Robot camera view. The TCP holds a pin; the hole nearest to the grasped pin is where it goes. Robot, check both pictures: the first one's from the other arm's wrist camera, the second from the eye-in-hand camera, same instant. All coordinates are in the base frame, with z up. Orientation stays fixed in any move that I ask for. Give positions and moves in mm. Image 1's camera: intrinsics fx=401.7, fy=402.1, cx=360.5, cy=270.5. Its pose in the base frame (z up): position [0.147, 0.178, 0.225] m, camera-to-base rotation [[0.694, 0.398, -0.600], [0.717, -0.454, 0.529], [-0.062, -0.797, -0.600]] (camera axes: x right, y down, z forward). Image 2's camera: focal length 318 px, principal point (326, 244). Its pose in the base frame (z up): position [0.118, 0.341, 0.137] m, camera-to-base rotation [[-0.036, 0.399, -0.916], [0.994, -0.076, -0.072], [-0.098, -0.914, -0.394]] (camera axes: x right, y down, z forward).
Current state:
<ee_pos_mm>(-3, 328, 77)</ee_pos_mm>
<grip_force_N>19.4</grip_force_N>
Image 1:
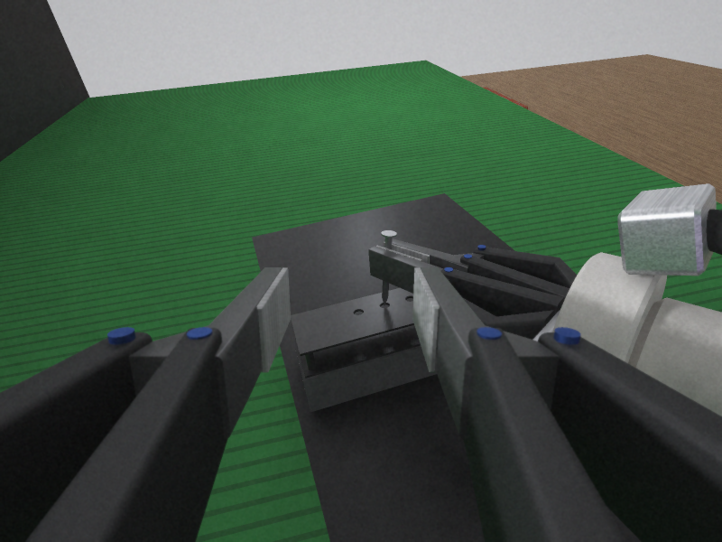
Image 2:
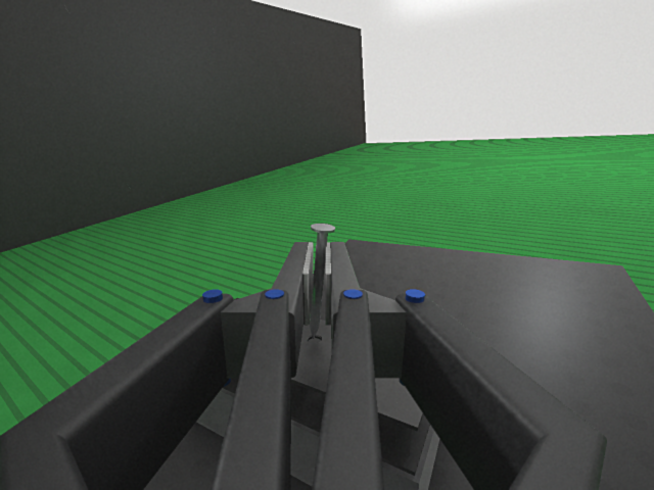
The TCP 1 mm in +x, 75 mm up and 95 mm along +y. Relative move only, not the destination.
(1, 95, 75)
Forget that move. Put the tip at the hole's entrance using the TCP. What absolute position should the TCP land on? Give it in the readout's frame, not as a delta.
(-3, 328, 77)
